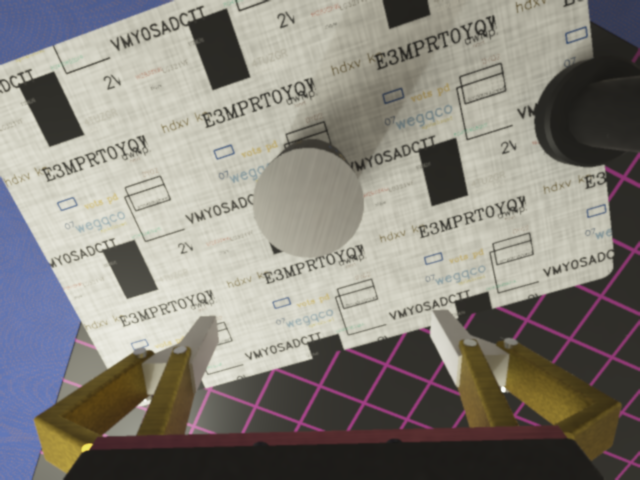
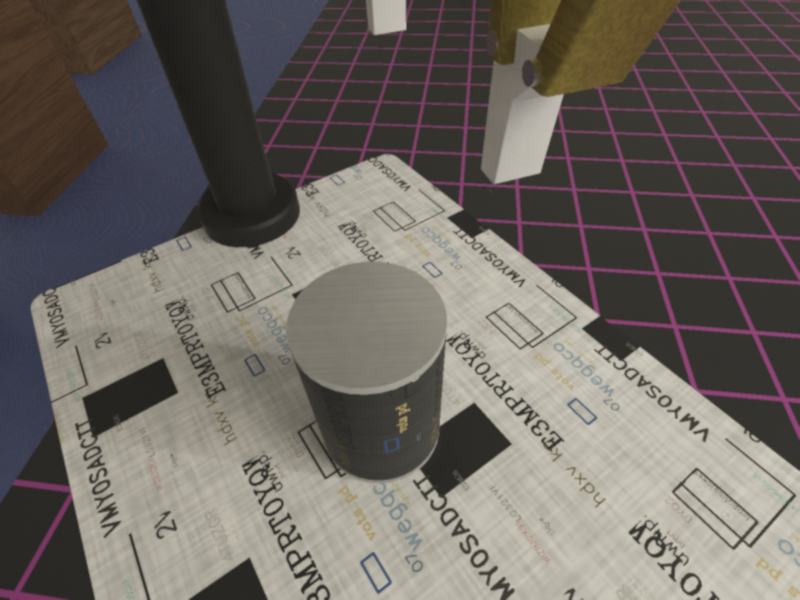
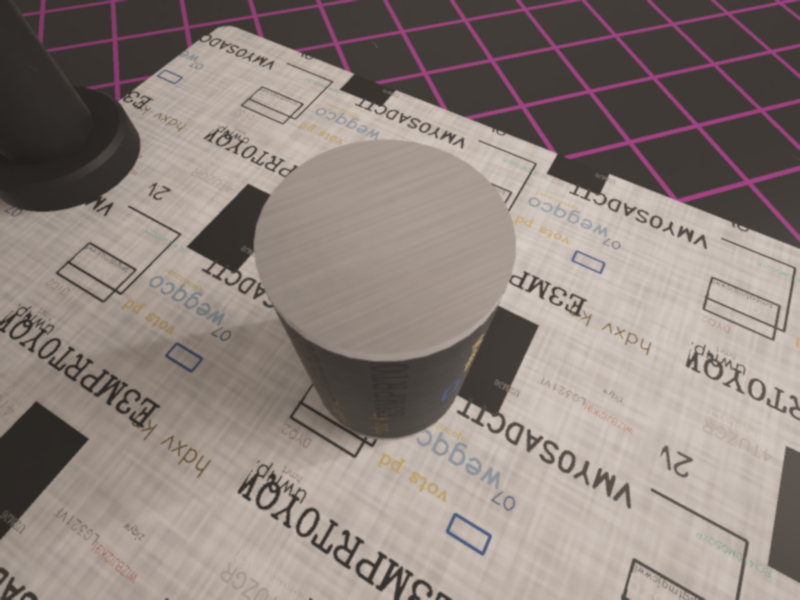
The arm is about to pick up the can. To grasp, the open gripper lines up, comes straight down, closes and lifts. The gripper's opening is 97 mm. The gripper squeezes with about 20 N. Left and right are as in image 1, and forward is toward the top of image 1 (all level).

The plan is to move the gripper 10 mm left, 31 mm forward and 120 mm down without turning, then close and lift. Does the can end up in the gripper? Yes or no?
Yes

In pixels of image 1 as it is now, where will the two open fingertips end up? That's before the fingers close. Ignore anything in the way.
[241, 205] and [376, 201]

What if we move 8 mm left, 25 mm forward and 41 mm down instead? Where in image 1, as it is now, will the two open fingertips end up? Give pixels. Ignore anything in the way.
[217, 247] and [398, 242]

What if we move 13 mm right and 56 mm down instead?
[263, 280] and [428, 276]

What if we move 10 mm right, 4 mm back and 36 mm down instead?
[252, 301] and [430, 296]

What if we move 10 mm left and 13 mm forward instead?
[192, 302] and [410, 297]
